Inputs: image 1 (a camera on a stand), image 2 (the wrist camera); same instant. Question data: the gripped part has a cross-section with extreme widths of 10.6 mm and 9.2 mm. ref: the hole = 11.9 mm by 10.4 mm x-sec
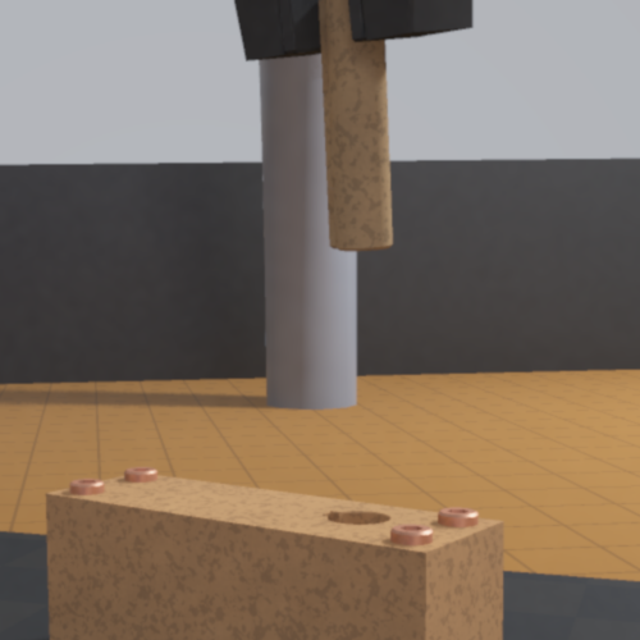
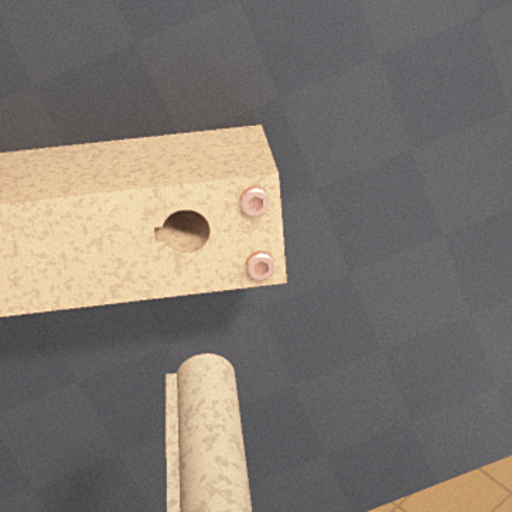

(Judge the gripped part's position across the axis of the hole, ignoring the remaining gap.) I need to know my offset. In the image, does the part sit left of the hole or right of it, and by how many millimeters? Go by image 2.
Right of it, 2.5 mm

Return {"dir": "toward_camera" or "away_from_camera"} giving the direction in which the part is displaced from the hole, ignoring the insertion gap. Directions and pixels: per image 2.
{"dir": "away_from_camera"}

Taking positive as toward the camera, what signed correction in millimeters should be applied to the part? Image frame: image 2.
+1.8 mm

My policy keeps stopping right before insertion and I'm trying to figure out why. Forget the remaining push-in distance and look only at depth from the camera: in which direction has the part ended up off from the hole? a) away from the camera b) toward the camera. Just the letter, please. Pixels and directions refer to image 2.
a

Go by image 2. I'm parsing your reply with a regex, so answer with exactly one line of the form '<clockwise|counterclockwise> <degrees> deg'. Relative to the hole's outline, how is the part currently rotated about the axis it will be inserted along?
clockwise 4 deg

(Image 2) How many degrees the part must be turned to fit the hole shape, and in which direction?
4° counterclockwise

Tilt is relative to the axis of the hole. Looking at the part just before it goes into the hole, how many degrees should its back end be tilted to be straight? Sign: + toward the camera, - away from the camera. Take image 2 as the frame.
+5°

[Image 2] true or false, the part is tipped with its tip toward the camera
true

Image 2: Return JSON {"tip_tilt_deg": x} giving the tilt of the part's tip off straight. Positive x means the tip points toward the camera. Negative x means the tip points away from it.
{"tip_tilt_deg": 5}
